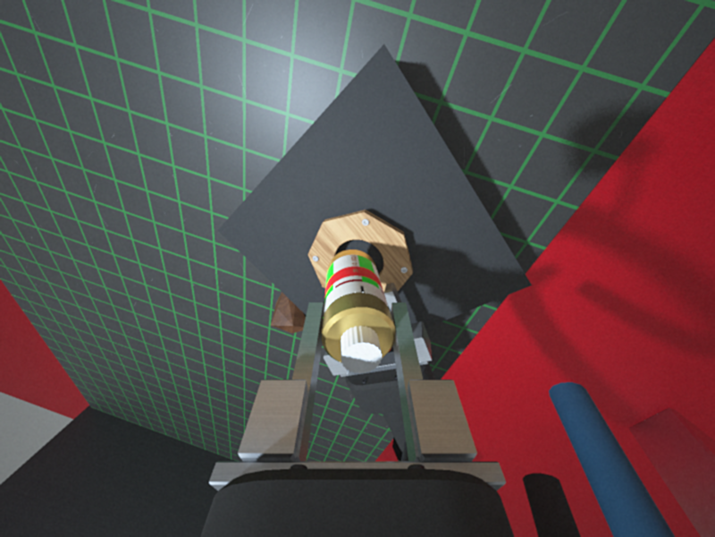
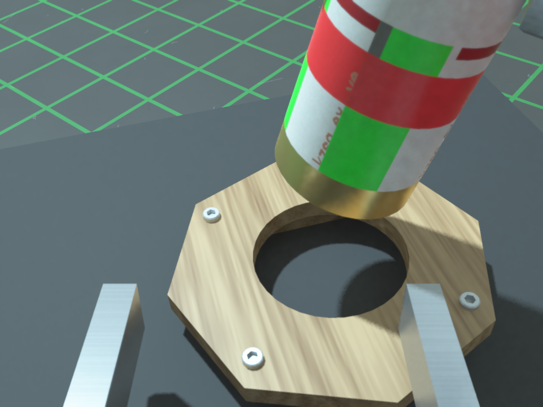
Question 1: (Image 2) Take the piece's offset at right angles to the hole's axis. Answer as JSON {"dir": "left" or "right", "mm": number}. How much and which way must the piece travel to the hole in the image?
{"dir": "left", "mm": 2}
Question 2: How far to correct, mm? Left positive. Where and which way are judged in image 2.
2 mm
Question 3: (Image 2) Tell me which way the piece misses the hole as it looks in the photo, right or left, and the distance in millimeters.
Right, 2 millimeters
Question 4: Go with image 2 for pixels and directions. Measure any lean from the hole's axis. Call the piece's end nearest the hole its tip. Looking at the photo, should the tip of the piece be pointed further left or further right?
It should be pointed further right.
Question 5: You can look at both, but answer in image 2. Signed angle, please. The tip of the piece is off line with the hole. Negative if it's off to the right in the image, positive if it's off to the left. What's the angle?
16.8°
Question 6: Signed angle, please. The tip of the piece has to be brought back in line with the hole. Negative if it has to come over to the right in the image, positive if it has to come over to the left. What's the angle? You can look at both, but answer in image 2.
-16.8°
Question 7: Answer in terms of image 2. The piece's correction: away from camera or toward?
Toward the camera.
